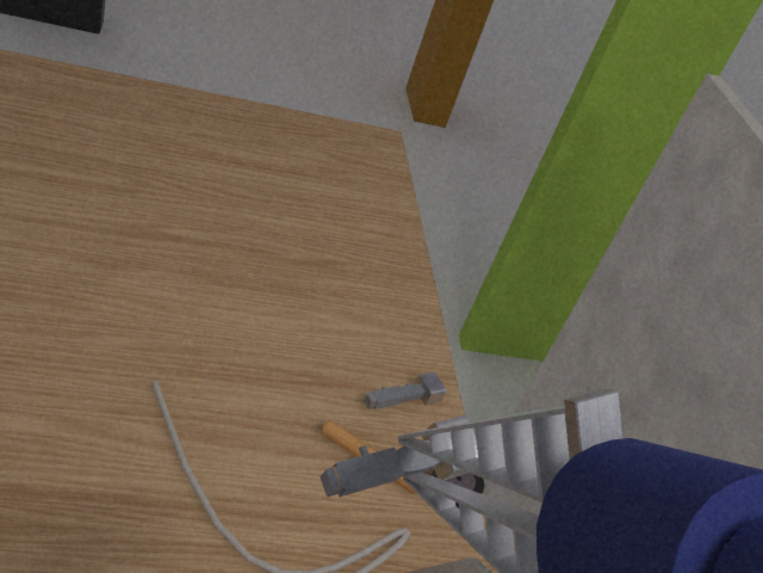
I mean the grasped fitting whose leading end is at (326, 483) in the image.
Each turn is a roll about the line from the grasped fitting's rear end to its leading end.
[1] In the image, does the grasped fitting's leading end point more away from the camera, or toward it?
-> toward

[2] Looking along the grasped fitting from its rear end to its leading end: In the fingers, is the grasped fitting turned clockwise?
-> yes

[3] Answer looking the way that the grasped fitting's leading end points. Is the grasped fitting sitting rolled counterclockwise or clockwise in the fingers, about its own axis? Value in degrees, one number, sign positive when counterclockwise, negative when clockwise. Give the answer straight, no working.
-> -31

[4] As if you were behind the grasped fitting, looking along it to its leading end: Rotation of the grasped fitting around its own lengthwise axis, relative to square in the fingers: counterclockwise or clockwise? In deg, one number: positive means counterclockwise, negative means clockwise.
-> -31
